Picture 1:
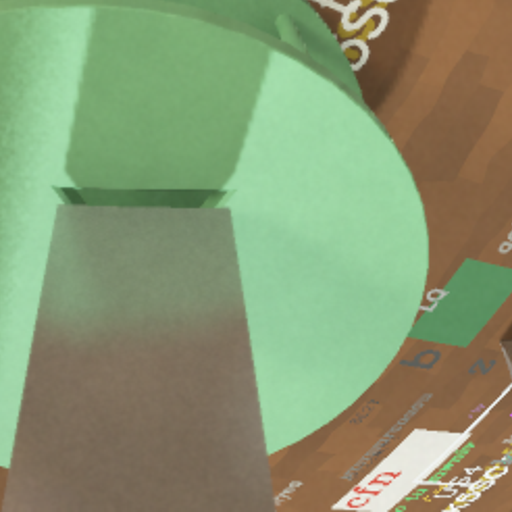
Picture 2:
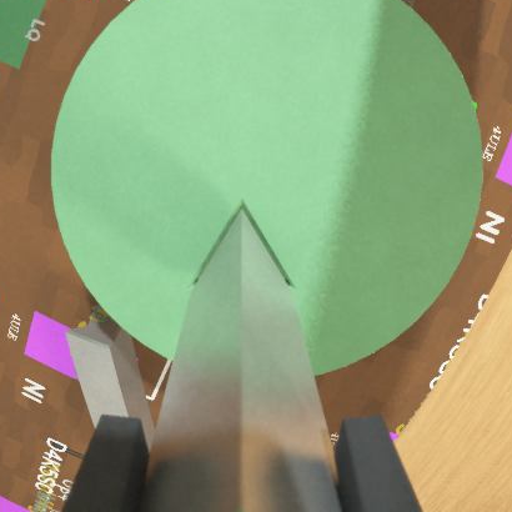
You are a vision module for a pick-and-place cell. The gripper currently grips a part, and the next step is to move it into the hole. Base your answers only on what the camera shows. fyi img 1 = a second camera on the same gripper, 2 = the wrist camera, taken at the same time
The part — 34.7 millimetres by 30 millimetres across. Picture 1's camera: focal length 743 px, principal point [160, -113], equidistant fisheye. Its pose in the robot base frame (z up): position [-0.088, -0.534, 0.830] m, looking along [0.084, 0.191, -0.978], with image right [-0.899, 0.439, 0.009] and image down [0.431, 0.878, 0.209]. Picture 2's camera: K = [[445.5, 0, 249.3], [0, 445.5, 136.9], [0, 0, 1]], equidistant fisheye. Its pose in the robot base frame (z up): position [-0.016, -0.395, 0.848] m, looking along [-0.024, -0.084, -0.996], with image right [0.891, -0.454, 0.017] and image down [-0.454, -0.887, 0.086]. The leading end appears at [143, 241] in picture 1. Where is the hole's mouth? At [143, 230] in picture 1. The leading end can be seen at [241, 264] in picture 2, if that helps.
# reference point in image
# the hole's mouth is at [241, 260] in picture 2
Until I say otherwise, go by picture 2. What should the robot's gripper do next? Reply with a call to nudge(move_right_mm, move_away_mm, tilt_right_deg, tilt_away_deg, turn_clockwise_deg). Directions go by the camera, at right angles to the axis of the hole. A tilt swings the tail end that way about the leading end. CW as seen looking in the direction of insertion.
nudge(0.0, 0.0, 0, 0, 0)
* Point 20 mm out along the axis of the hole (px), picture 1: [142, 292]
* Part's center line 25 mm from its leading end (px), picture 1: [141, 324]
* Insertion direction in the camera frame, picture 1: [-0.01, -0.21, 0.98]
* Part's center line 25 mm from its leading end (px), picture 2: [241, 296]
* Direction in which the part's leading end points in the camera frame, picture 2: [-0.02, -0.09, 1.00]
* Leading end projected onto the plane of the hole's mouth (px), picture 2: [241, 260]
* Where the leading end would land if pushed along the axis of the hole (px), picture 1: [143, 230]
